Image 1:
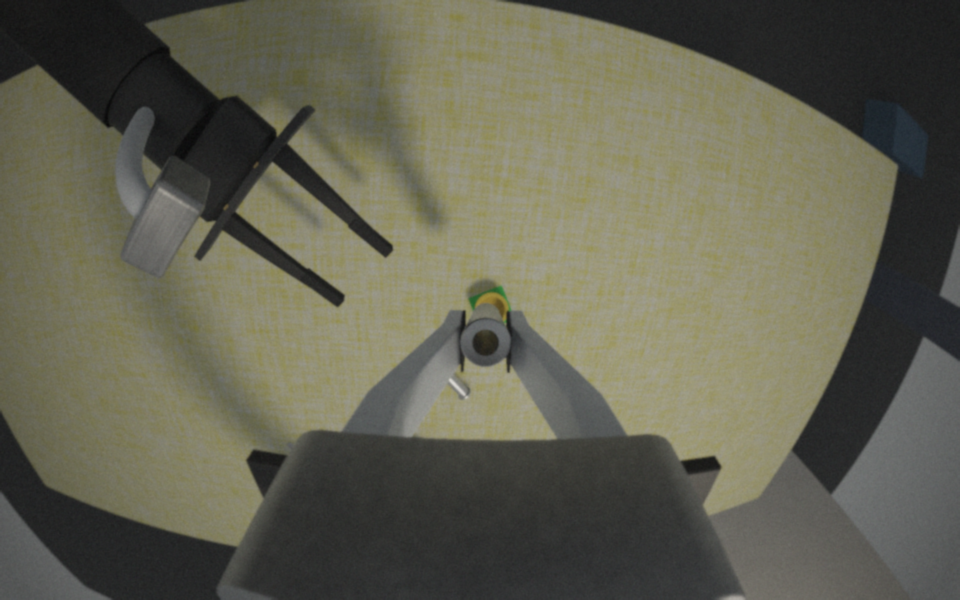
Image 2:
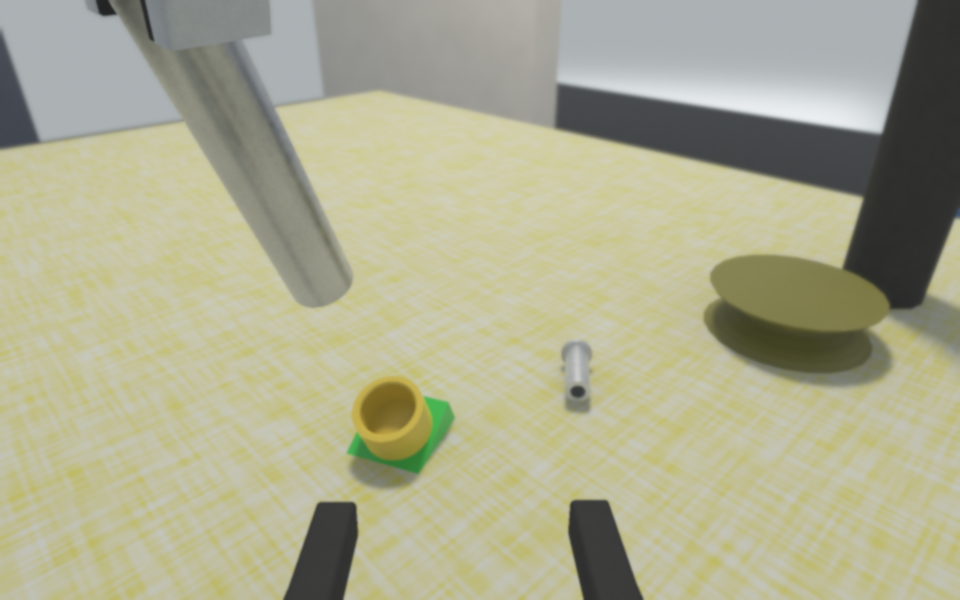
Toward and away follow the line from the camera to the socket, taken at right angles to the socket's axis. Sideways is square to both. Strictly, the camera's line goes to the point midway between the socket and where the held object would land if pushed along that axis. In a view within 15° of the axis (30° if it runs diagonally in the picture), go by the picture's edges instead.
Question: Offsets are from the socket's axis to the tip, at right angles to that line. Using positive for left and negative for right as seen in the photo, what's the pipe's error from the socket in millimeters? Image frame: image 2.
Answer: -1.2 mm
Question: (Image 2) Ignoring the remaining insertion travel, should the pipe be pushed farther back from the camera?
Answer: Yes.
